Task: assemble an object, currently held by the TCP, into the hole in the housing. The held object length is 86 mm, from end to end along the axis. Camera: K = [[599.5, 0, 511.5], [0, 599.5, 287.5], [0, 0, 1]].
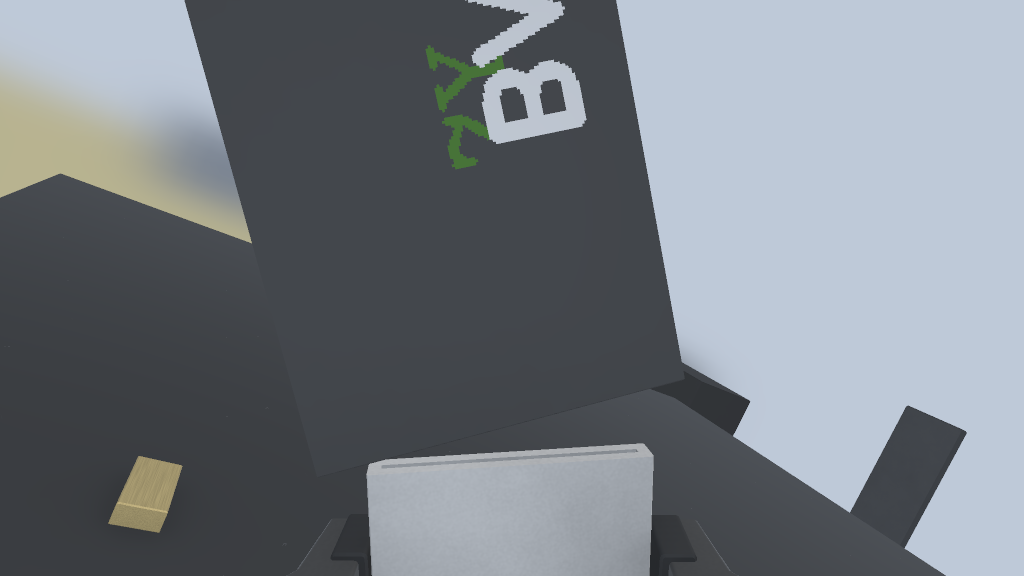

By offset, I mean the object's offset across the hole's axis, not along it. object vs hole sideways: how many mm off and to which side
1 mm, left

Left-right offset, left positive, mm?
1 mm

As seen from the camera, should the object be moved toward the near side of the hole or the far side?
far

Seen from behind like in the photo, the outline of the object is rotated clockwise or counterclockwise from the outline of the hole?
counterclockwise

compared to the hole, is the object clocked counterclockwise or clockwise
counterclockwise

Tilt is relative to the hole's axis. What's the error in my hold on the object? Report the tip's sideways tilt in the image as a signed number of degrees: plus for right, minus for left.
12°
